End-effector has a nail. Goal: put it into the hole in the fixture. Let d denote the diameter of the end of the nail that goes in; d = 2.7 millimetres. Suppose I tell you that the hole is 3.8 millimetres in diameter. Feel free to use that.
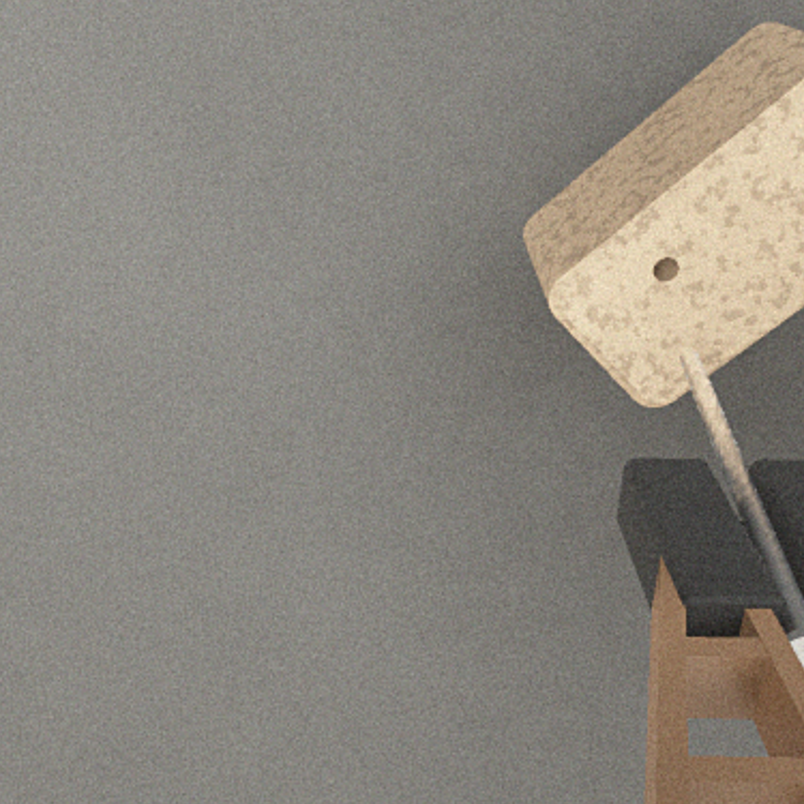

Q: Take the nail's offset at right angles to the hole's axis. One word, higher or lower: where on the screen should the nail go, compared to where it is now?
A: higher
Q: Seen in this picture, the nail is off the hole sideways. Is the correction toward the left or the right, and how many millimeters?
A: Toward the left, 2.4 mm
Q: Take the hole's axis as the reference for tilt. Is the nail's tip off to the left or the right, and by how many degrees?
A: The right, 6°
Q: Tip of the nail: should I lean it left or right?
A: Left.
